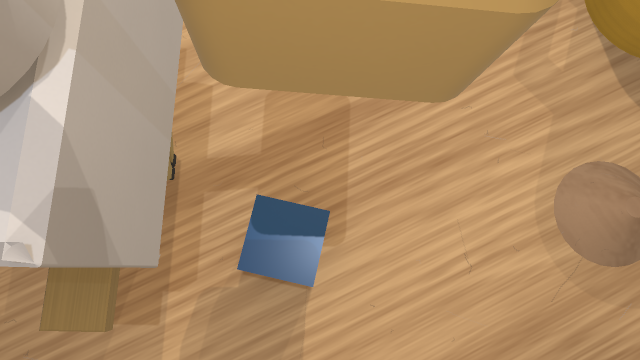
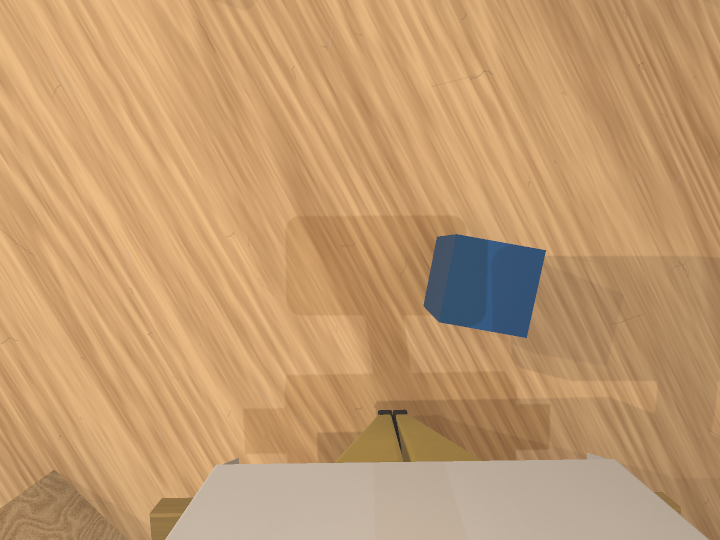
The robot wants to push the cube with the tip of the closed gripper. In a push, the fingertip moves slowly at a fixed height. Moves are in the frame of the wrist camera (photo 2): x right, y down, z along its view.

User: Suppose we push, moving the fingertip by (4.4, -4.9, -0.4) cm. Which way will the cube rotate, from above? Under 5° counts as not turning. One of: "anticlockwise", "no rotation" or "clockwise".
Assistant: anticlockwise
